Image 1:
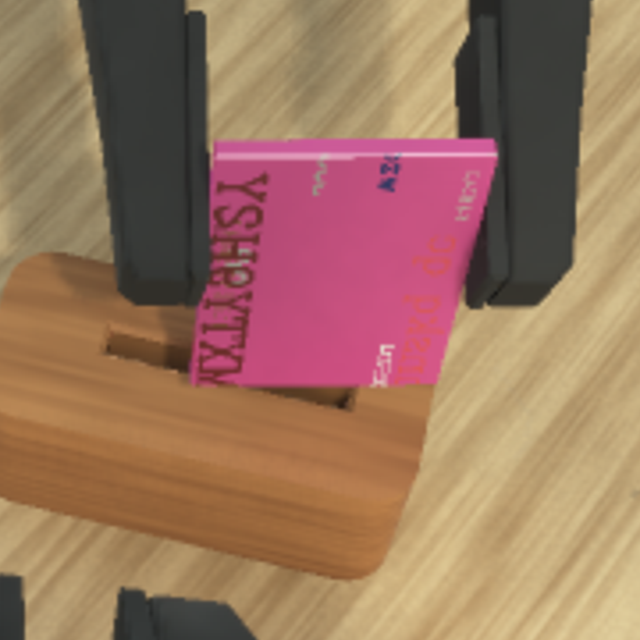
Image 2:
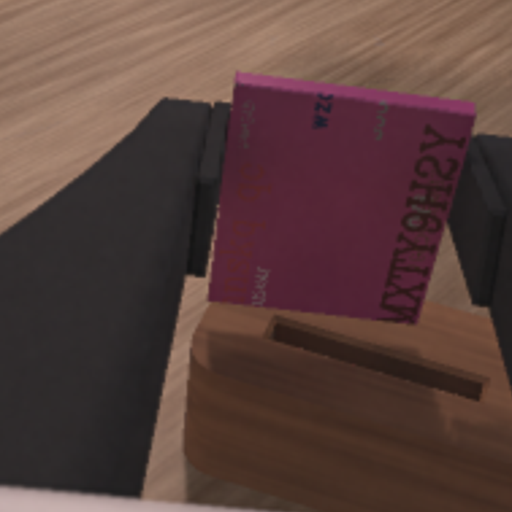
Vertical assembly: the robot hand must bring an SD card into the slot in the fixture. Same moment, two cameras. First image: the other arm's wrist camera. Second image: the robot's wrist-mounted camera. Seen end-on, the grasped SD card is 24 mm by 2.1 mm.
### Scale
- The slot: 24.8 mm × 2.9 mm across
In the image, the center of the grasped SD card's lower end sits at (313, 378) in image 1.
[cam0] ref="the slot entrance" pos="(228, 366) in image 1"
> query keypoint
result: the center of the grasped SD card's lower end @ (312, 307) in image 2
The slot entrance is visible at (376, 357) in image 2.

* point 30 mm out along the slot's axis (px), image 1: (266, 176)
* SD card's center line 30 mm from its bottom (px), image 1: (352, 163)
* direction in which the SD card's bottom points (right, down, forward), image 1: [-0.02, 0.57, 0.82]
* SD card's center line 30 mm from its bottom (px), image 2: (353, 107)
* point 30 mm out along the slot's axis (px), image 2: (417, 147)
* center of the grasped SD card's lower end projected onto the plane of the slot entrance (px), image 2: (309, 328)
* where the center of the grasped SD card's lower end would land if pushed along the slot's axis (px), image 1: (308, 397)

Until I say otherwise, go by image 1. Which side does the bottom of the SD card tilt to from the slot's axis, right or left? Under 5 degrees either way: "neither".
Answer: neither

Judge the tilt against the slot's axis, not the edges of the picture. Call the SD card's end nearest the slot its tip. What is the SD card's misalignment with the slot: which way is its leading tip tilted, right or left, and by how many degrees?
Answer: Right, 3 degrees

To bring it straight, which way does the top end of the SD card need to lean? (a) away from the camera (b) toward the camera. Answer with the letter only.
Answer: b

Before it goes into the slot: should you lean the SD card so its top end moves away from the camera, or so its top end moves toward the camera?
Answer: toward

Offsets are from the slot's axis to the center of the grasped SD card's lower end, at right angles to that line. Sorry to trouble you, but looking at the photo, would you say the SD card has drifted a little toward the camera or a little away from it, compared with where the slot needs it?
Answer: toward

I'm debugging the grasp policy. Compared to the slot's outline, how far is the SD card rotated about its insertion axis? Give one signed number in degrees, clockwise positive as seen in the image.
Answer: -15°

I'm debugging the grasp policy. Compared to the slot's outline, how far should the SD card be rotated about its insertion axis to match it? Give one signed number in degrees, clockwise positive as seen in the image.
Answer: 15°

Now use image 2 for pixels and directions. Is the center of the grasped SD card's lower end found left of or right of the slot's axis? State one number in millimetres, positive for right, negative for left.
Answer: -8.1

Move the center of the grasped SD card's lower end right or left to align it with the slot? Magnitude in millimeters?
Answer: right, 8.1 mm
